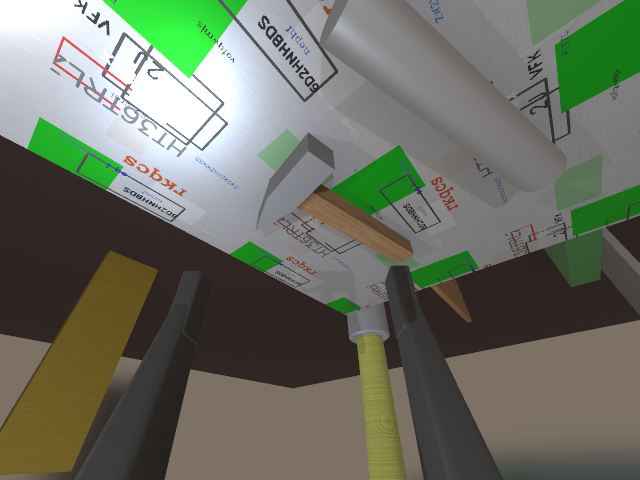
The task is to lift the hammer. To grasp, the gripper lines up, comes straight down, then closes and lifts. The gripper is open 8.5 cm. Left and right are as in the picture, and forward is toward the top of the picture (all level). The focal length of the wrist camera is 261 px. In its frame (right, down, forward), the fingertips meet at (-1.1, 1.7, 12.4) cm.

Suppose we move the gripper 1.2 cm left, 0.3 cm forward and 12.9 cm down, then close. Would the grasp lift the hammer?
No
